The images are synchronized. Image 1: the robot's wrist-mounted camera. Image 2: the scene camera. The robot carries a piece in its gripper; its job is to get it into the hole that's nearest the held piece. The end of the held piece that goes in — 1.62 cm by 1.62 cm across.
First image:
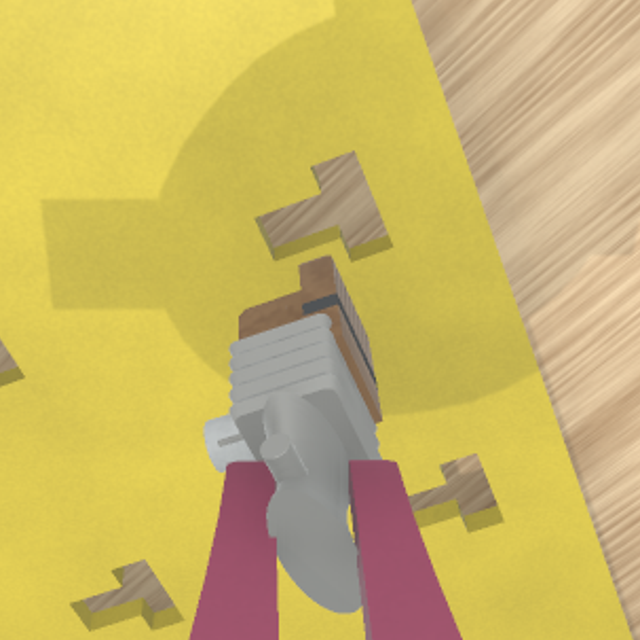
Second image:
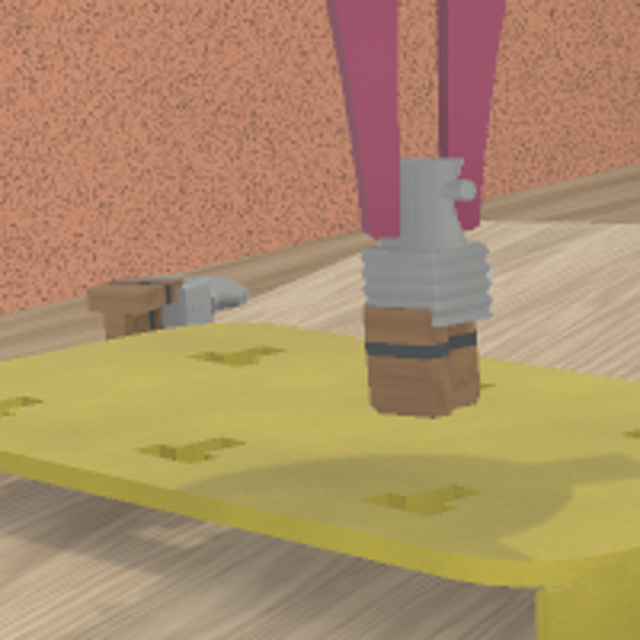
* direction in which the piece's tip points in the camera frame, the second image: [0.08, 0.99, 0.14]
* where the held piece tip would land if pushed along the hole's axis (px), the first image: (293, 257)
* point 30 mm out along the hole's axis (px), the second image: (424, 329)
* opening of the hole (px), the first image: (319, 220)
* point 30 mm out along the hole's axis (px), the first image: (333, 333)
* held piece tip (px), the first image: (297, 307)
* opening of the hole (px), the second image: (432, 498)
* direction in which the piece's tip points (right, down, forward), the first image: [-0.05, -0.53, 0.85]
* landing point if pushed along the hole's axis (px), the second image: (438, 487)
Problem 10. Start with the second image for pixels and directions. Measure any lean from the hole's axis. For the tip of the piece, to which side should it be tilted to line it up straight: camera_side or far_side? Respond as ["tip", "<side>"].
["tip", "far_side"]
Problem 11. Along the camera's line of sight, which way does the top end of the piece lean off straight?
Away from the camera
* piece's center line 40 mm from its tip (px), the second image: (418, 183)
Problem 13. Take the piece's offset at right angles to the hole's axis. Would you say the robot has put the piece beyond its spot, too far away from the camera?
Yes
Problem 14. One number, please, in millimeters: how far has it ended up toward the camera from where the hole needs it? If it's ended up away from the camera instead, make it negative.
-7.6 mm
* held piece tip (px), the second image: (435, 409)
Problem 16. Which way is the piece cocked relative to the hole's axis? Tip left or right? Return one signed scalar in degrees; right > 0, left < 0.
1.8
